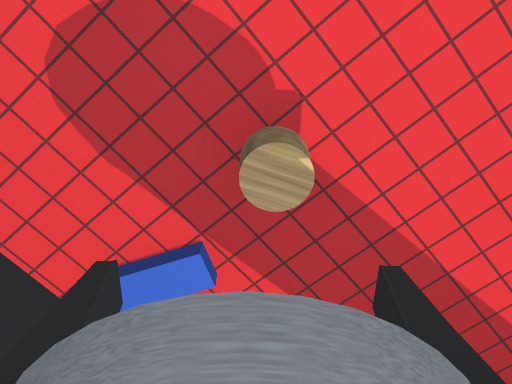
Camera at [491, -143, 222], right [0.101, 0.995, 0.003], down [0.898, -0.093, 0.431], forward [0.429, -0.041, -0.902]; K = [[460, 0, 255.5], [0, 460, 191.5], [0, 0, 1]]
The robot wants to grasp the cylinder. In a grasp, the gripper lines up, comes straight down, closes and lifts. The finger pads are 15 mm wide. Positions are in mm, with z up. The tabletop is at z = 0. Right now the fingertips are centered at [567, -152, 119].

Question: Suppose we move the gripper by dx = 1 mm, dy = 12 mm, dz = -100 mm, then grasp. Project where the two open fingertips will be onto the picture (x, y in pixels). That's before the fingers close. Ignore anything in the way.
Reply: [202, 152] and [351, 155]

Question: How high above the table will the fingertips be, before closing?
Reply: 20 mm

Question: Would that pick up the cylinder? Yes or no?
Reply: Yes
